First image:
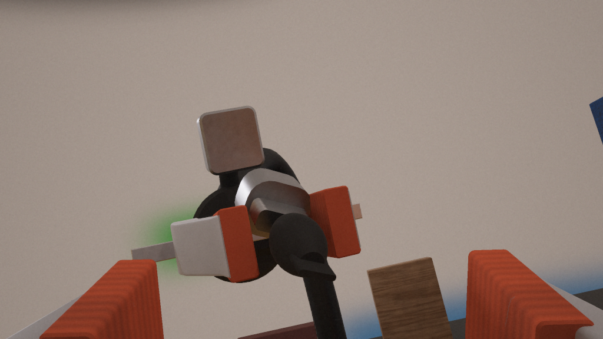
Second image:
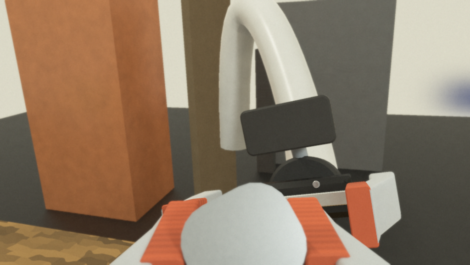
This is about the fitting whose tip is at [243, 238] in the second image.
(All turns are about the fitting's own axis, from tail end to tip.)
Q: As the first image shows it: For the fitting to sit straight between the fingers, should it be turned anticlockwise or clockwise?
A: anticlockwise
